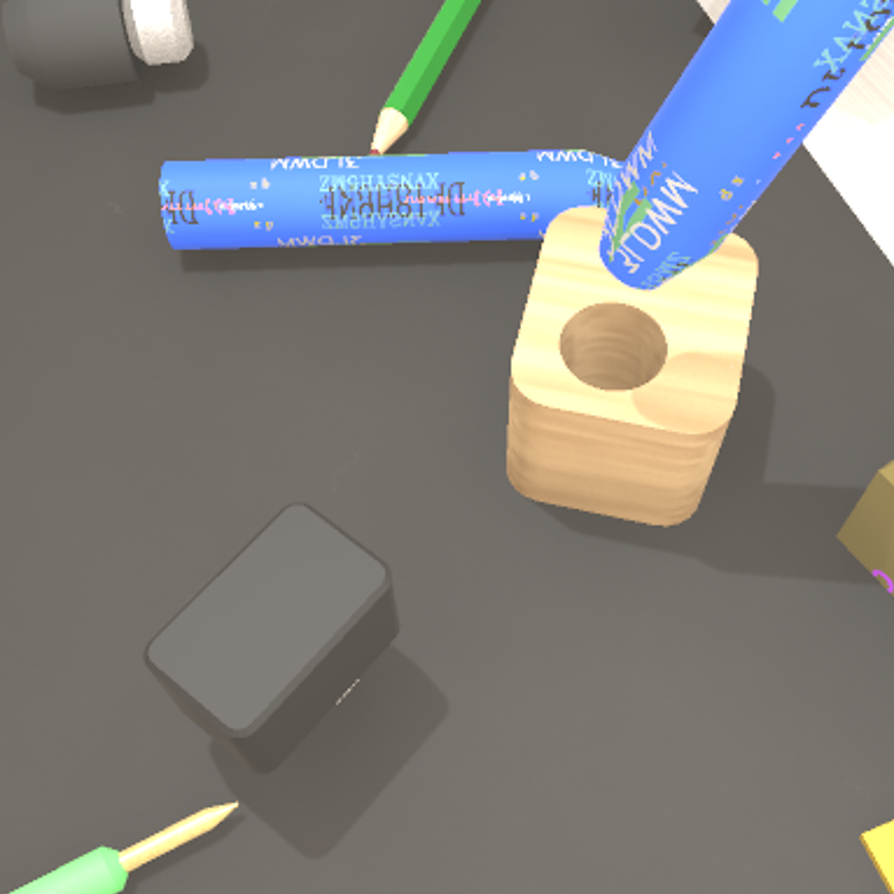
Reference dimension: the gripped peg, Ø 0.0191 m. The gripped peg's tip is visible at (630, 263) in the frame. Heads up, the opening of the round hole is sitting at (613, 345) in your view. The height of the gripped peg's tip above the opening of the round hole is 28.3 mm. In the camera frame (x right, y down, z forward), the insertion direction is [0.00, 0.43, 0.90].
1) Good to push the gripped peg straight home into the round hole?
Not yet. Swing the gripped peg's top 21.9° to the left and 13.8° nearer to the camera, pivoting on its bottom. Shift the gripped peg 4.5 mm further from the camera. Then slide it straight in.
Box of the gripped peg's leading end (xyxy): [598, 236, 661, 290]
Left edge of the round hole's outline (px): (560, 337)
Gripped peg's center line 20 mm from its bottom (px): (700, 165)
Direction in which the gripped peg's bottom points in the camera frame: [-0.41, 0.51, 0.75]
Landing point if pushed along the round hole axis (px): (611, 366)
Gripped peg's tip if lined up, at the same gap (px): (632, 240)
